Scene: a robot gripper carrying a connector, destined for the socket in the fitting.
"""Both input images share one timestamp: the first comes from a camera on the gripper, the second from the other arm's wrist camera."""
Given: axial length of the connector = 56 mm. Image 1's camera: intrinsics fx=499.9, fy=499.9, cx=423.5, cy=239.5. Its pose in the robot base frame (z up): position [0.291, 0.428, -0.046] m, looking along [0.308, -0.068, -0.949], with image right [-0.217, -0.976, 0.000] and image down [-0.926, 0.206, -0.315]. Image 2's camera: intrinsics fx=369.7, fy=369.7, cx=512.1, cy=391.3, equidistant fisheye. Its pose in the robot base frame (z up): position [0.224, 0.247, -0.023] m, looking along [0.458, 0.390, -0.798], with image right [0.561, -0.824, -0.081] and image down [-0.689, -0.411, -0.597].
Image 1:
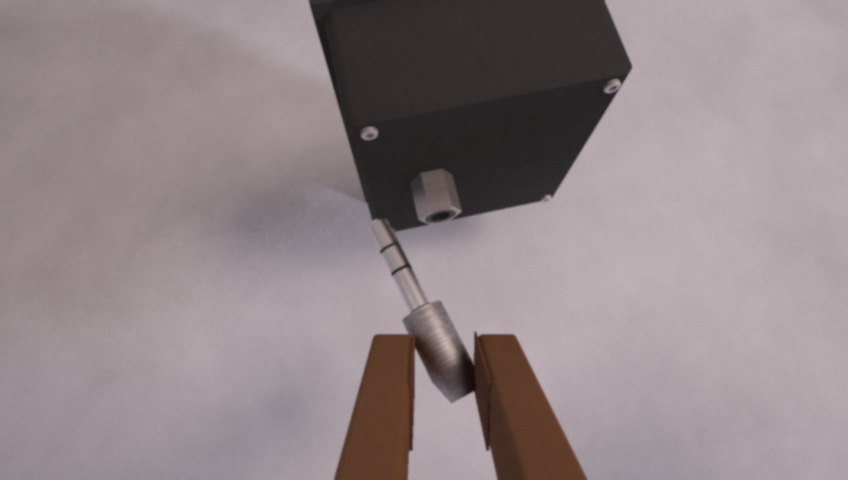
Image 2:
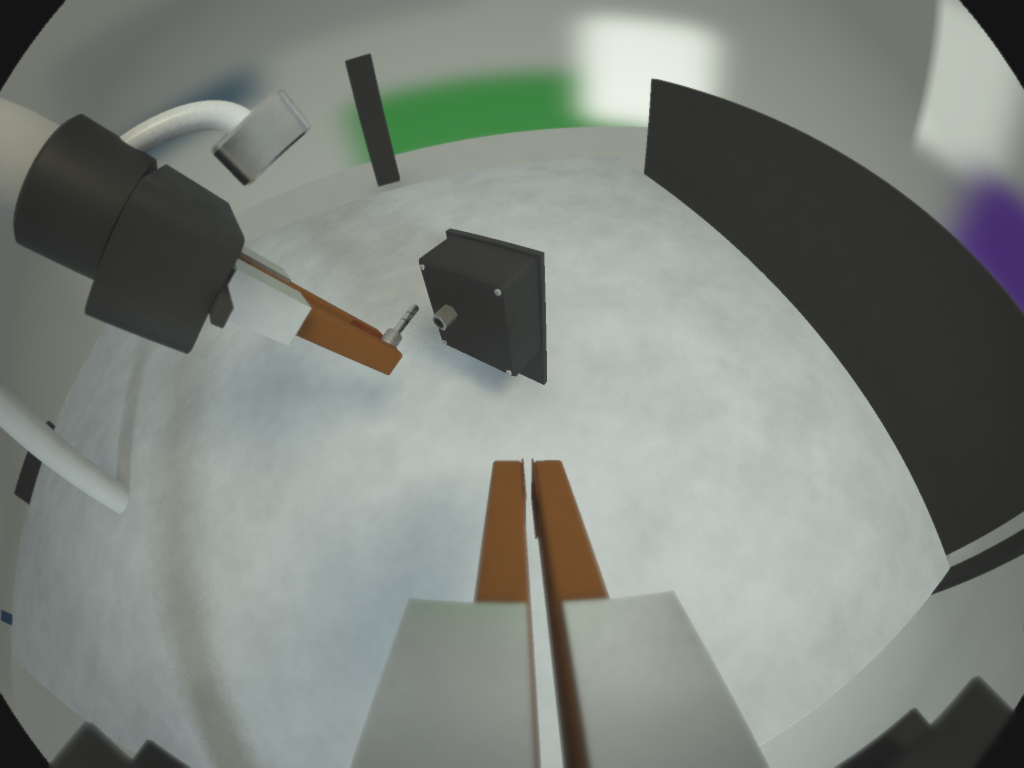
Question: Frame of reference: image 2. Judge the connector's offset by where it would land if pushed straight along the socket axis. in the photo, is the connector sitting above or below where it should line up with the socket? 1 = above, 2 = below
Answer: 1
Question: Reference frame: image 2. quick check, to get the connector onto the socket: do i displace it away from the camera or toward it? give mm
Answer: toward the camera, 8.5 mm
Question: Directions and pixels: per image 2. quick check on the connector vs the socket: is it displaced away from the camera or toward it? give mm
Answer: away from the camera, 8.5 mm
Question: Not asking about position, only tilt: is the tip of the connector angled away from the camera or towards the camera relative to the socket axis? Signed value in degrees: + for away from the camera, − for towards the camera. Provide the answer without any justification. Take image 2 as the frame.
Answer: 10
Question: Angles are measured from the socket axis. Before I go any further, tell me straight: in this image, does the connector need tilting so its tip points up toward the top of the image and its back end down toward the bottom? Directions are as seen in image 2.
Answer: No
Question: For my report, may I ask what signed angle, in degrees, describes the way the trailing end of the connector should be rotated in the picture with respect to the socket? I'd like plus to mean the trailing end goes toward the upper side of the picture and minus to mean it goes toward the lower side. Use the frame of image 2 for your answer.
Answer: +10°
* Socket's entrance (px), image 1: [440, 216]
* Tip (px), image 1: [376, 221]
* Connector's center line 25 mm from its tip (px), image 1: [413, 295]
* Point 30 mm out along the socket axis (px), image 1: [463, 307]
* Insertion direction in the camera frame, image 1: [-0.22, -0.93, 0.31]
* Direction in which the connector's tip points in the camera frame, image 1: [-0.45, -0.85, 0.29]
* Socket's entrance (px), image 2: [438, 322]
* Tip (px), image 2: [415, 306]
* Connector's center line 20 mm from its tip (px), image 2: [401, 324]
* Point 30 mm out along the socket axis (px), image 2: [410, 349]
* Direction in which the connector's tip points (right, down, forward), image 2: [0.34, -0.77, 0.54]
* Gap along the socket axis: 0.7 mm
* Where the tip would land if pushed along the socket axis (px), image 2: [416, 306]
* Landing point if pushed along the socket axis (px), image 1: [376, 219]
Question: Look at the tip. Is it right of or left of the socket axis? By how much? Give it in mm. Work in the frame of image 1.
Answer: 19.5 mm left
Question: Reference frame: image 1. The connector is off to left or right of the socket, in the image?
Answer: Left
